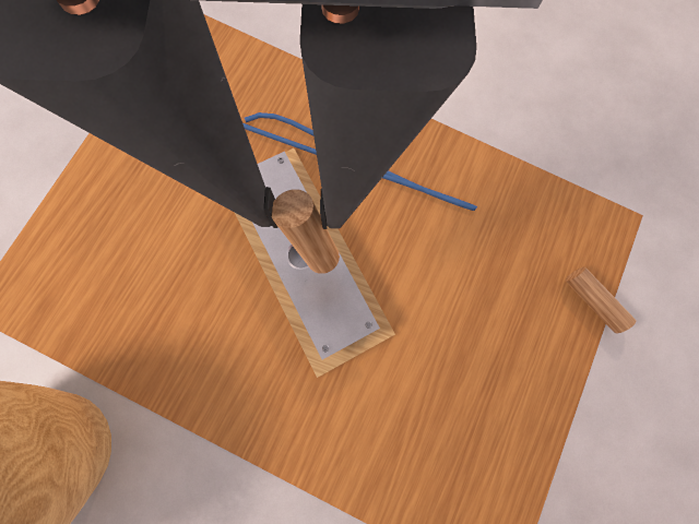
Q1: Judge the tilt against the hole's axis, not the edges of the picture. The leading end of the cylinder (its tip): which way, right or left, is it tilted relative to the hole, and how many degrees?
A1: Right, 11.8°

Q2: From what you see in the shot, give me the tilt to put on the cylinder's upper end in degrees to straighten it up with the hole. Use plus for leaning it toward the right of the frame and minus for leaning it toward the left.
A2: 11.8°

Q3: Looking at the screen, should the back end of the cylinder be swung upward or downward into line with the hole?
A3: downward

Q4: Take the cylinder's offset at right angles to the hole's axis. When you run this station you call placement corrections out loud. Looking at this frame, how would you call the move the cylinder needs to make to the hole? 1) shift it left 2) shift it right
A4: 1

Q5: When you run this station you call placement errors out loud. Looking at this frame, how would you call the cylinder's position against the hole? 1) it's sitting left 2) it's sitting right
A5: 2

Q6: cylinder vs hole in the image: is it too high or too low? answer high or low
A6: low
